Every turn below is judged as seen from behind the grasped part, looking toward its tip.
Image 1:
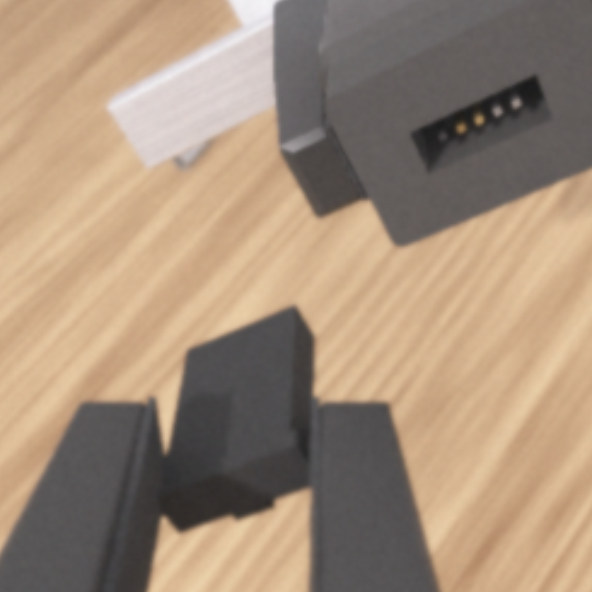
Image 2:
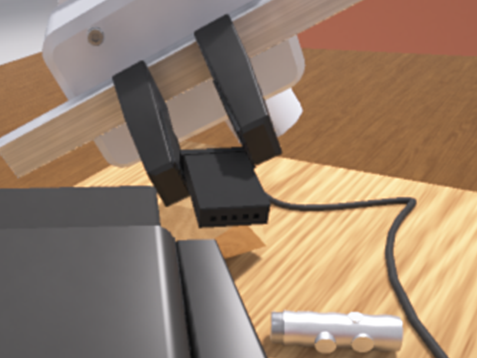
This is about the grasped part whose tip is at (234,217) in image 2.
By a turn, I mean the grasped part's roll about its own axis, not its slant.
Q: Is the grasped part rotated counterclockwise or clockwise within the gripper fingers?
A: Counterclockwise
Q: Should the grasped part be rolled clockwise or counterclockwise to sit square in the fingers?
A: Clockwise
